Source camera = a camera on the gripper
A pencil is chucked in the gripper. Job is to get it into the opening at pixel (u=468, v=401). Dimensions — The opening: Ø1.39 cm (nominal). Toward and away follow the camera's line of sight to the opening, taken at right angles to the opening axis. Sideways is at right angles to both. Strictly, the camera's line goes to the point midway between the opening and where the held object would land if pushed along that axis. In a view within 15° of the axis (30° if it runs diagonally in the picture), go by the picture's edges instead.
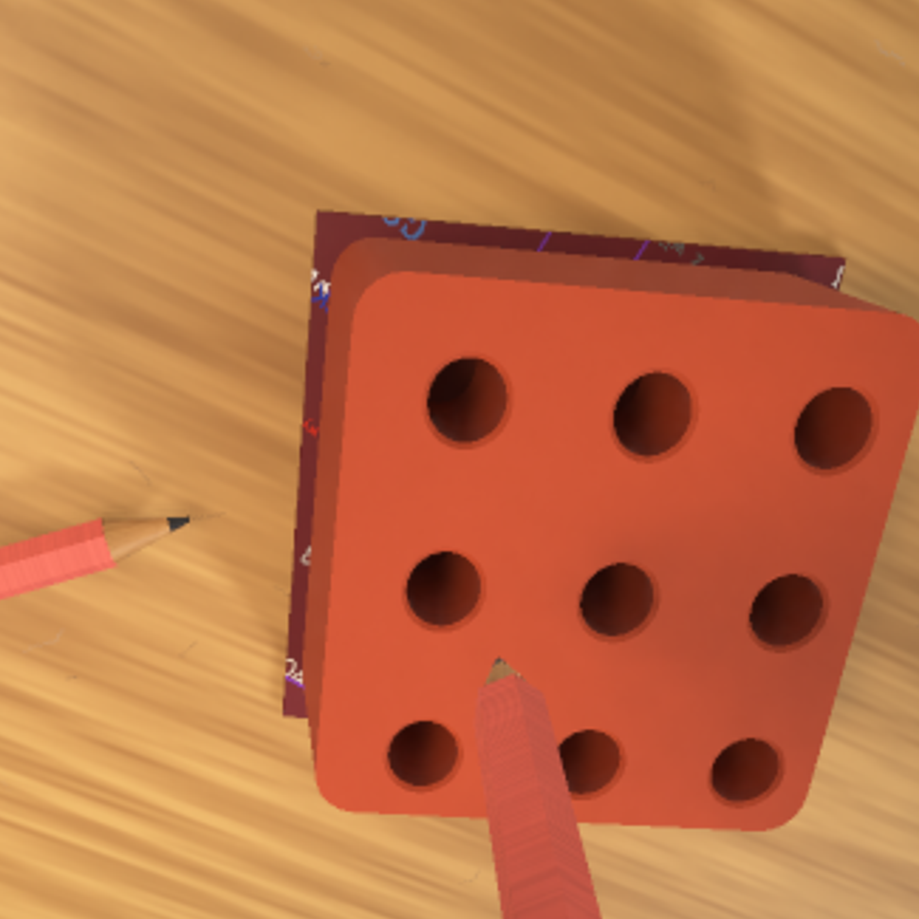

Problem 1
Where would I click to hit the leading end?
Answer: (498, 661)
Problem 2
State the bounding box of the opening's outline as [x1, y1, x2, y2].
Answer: [428, 358, 508, 443]
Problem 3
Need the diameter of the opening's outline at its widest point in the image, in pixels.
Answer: 87
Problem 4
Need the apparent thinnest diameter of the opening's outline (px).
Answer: 78
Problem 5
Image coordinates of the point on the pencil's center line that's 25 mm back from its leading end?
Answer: (512, 728)
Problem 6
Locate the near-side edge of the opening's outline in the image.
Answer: (448, 365)
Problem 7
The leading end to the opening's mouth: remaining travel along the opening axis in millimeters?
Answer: Unclear from nearly end-on: roughly 40 to 67 mm. A look from the side would help.
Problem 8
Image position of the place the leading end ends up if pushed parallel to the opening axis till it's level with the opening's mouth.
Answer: (454, 566)
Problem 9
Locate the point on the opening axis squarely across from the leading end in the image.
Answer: (518, 469)
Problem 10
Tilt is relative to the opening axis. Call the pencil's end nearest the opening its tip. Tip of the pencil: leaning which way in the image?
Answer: Right
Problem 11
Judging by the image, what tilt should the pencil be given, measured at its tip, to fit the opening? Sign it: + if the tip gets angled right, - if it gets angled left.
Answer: -5°
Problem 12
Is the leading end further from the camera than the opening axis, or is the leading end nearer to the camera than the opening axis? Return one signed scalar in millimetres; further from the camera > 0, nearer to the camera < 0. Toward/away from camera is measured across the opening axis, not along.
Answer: +23.4
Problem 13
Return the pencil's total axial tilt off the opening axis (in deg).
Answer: 5
